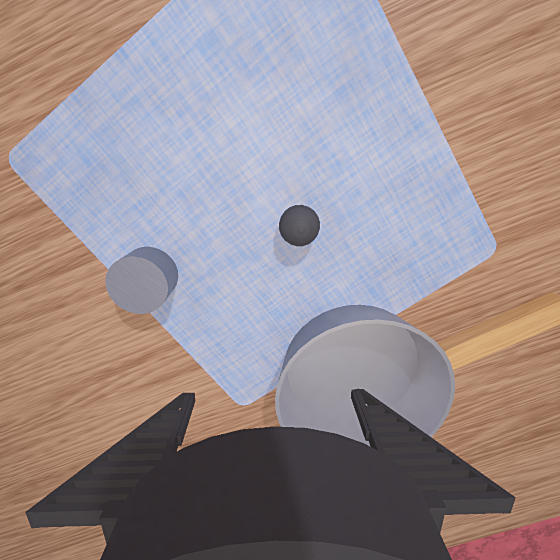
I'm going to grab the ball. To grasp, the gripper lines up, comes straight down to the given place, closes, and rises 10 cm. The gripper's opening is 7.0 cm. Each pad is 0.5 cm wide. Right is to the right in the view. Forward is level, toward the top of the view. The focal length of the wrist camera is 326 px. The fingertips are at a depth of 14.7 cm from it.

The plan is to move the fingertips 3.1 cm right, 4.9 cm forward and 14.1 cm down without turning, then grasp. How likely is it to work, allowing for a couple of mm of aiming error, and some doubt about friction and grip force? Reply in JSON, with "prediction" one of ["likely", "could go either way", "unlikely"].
{"prediction": "could go either way"}

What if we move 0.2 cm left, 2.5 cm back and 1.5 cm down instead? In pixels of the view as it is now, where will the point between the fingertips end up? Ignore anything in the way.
(270, 414)

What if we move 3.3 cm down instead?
(273, 354)

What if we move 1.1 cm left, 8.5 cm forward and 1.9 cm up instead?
(235, 208)

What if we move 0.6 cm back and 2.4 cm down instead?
(273, 373)

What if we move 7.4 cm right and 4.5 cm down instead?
(398, 340)

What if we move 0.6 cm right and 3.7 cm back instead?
(285, 457)

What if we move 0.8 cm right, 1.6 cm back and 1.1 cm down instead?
(289, 405)

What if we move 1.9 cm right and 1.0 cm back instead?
(315, 411)
